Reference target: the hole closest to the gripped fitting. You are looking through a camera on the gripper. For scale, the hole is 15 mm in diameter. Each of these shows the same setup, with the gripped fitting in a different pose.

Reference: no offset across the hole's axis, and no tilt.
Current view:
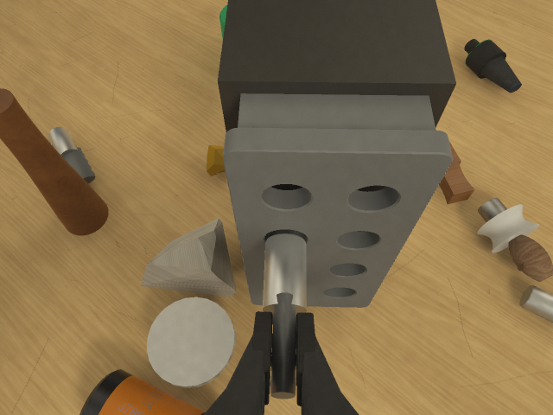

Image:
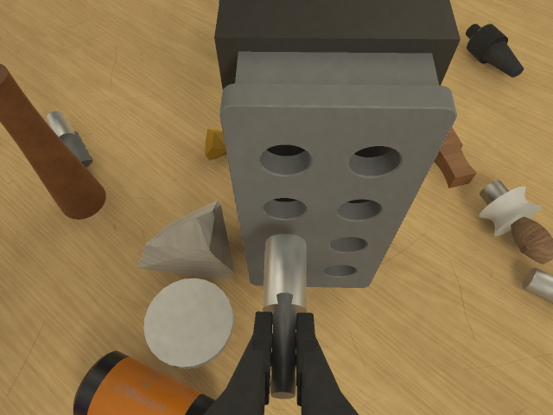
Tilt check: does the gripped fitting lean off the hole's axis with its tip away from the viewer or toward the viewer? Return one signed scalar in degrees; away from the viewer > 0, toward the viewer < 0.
0

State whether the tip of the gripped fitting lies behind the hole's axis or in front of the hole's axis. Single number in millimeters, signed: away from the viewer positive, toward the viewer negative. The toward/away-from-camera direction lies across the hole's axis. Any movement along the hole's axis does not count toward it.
8.3
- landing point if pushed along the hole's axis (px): x=286, y=220

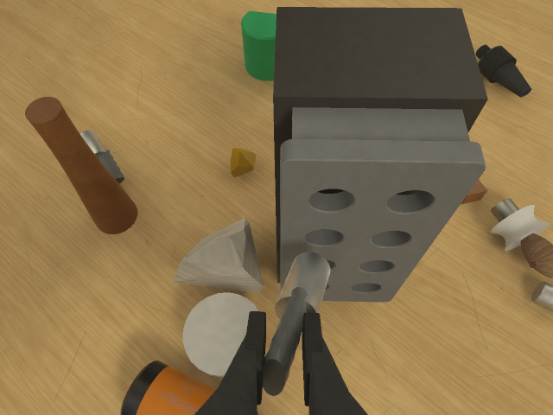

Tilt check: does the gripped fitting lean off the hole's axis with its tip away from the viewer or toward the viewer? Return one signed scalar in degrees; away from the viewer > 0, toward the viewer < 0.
29

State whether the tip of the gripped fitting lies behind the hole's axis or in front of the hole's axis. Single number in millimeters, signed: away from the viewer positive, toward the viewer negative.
0.5
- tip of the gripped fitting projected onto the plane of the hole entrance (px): x=311, y=239

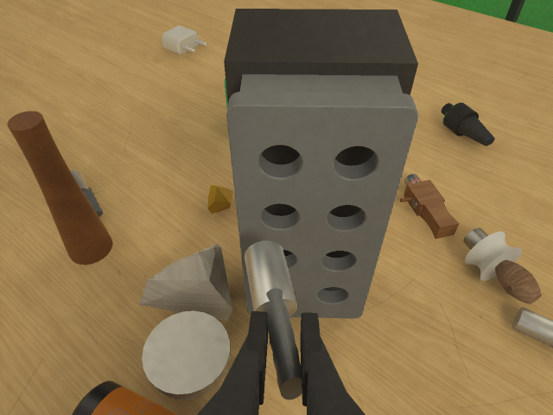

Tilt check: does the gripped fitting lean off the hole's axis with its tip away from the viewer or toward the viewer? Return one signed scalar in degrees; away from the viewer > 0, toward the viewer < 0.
1

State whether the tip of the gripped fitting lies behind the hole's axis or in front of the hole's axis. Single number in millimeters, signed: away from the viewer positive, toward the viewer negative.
1.1
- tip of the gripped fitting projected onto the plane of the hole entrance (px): x=265, y=218

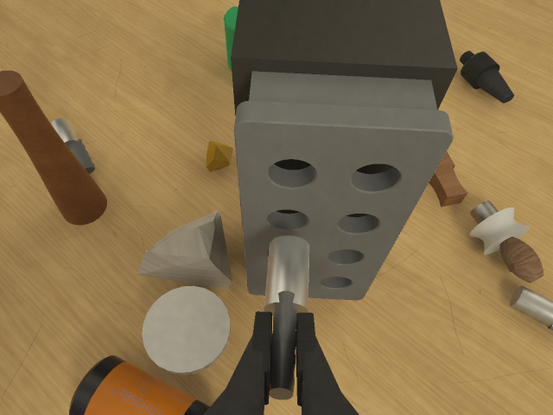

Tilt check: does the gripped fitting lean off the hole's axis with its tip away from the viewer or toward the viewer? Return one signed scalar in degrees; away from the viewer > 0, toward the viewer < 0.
3

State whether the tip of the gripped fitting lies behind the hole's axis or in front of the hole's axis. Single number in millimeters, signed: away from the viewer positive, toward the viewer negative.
2.5
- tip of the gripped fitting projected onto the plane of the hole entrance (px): x=290, y=224

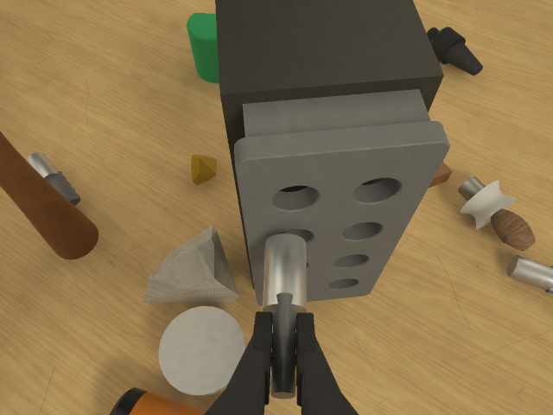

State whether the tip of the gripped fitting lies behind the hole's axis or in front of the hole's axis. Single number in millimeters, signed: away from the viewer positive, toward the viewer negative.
-5.1
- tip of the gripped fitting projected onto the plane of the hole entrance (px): x=284, y=234

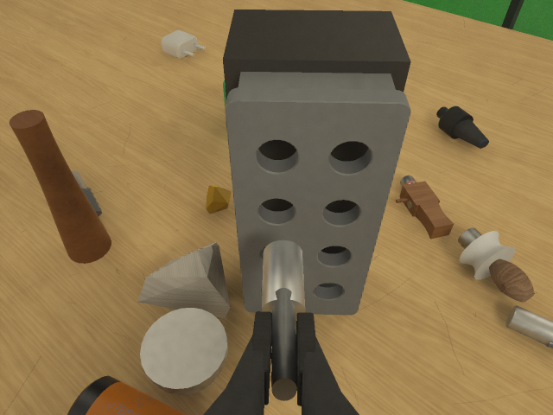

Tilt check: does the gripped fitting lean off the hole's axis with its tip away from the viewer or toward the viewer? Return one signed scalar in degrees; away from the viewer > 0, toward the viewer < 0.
0

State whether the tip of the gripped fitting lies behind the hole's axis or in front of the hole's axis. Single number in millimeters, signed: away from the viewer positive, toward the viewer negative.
0.0
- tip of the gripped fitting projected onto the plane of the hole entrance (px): x=283, y=212

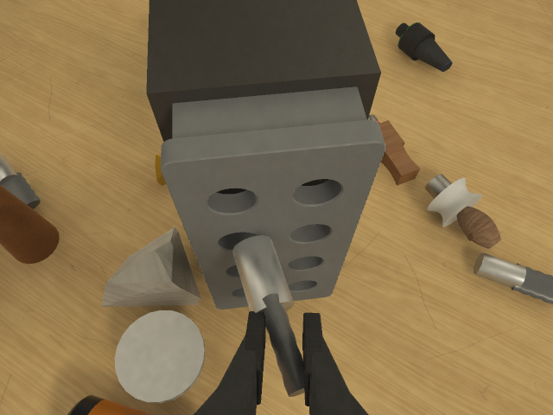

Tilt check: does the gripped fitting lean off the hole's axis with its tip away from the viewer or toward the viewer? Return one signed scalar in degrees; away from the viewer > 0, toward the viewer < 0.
0

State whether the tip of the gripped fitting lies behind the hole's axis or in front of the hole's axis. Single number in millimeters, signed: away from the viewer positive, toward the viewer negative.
-1.4
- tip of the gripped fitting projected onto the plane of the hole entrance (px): x=251, y=239
